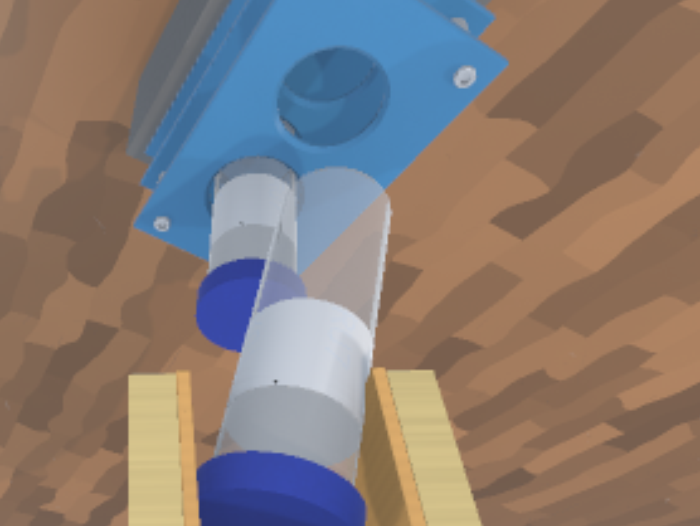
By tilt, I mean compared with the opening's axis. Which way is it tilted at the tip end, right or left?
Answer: right
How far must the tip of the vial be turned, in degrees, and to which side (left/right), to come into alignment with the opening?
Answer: 9 degrees, left
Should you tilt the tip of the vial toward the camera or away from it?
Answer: toward
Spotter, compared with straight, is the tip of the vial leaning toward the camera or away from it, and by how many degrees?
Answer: Away from the camera, 5°
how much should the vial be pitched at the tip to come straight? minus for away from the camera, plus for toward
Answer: +5°
